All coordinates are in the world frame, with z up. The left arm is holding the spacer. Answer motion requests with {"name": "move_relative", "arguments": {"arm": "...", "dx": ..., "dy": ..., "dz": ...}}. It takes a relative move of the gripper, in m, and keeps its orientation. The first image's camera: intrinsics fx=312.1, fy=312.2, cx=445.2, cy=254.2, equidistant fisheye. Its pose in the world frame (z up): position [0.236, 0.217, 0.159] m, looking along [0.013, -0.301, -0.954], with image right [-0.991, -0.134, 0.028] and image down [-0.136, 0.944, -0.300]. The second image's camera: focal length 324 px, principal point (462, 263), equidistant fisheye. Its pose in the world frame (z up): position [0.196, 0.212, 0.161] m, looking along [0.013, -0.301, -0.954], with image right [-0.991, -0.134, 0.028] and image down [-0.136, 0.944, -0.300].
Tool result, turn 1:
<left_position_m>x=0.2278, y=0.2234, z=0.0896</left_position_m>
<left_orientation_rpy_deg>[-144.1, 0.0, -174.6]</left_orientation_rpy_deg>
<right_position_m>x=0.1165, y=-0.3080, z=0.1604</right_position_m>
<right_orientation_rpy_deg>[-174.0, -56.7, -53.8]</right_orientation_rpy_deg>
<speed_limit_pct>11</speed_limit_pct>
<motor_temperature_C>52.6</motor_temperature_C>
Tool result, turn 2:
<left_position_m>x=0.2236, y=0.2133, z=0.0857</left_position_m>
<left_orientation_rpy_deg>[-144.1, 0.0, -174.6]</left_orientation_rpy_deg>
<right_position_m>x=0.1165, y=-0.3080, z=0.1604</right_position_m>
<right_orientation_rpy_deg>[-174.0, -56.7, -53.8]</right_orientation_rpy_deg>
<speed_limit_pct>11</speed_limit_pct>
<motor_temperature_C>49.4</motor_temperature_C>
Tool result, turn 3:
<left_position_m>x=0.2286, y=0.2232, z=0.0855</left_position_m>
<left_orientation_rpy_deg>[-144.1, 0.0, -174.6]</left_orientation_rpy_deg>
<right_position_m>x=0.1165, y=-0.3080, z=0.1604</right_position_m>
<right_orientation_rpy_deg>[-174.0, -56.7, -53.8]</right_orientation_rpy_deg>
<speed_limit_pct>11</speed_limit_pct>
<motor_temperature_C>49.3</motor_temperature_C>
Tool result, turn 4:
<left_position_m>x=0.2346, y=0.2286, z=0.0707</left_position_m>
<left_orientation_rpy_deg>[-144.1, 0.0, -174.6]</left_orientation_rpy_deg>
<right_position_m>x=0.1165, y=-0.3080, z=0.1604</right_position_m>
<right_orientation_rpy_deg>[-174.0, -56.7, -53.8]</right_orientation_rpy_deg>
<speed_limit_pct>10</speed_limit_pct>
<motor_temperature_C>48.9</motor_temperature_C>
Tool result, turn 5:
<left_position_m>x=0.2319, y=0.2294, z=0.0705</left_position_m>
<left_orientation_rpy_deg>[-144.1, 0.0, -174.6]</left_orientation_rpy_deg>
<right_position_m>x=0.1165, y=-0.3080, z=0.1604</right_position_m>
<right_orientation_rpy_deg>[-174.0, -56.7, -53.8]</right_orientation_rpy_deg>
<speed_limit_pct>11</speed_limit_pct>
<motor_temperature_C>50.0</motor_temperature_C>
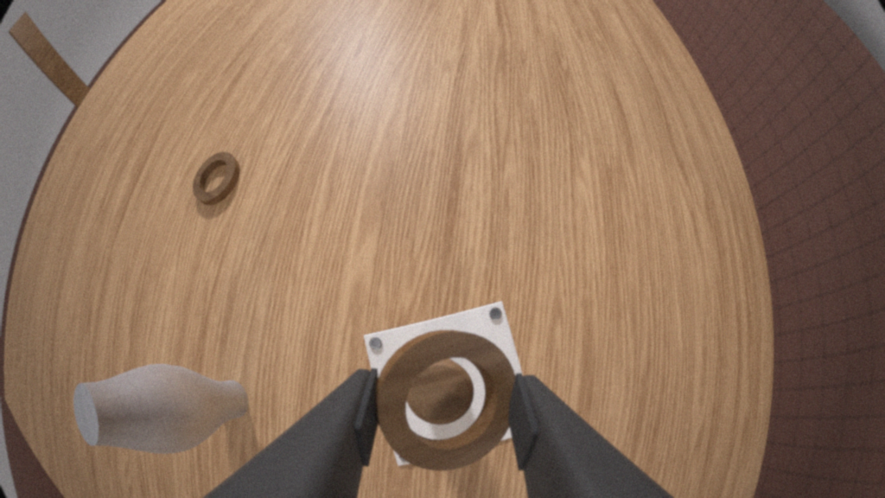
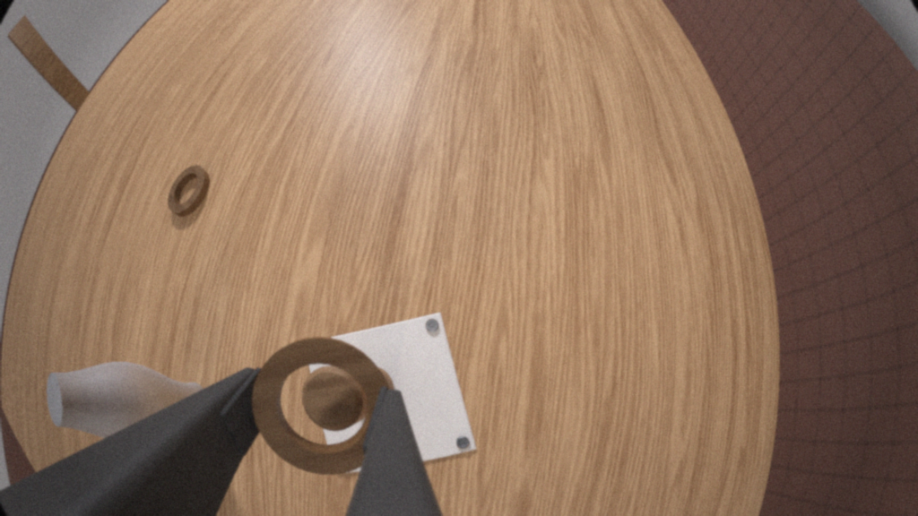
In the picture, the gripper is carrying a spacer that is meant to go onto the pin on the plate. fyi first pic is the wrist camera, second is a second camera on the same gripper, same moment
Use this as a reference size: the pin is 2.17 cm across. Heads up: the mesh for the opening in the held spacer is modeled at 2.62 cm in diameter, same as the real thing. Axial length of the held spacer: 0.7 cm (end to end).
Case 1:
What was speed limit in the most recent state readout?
11%
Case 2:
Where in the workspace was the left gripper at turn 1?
x=0.2278, y=0.2234, z=0.0896
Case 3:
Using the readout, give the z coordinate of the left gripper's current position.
0.0705 m
